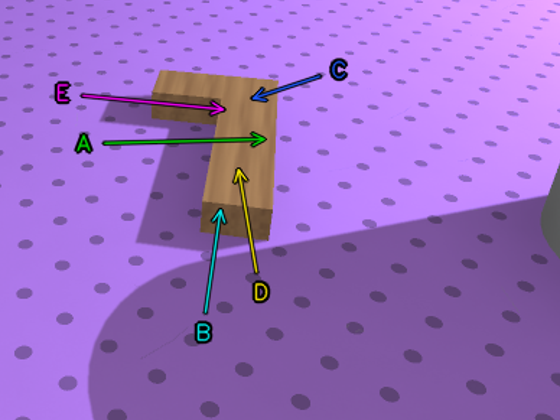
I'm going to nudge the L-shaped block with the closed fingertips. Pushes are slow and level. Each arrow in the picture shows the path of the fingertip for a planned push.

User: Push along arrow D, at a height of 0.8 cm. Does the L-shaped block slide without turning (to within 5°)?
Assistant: Yes
